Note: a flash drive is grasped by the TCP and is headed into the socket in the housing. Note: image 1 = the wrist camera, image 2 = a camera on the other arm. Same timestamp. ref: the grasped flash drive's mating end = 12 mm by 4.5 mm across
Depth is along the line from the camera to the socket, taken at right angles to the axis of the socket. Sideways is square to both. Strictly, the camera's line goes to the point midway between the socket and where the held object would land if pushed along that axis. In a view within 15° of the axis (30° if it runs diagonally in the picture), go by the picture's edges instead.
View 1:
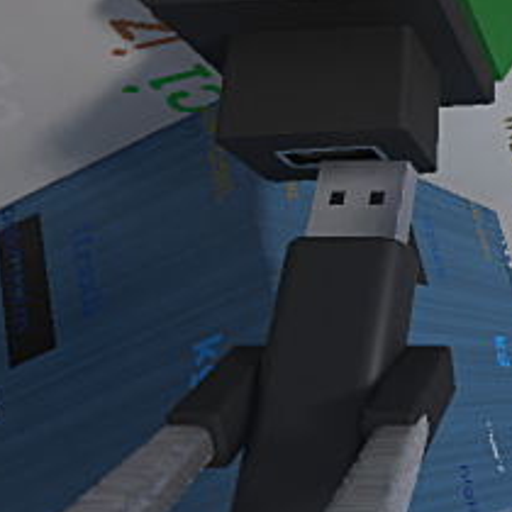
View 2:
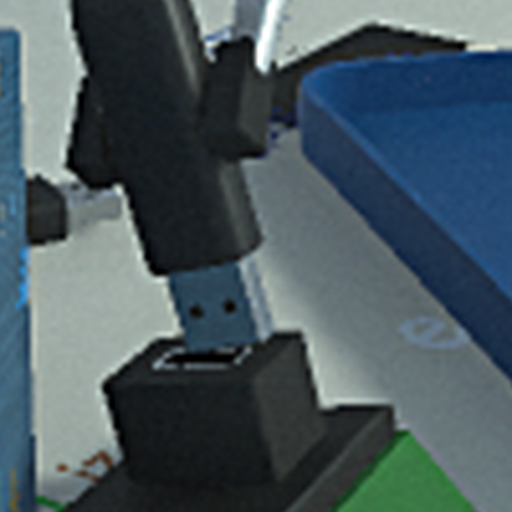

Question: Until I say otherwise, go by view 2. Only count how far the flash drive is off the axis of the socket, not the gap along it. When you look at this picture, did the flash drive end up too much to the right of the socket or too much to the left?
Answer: right
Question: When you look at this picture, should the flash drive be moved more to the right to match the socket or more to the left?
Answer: left
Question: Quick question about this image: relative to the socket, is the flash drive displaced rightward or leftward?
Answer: It's displaced rightward.
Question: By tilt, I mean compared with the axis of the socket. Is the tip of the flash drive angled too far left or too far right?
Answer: Too far right
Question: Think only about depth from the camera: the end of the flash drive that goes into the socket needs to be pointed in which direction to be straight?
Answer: Away from the camera
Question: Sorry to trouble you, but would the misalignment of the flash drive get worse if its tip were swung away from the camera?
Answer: No
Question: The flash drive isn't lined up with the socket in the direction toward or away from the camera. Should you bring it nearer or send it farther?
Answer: Farther
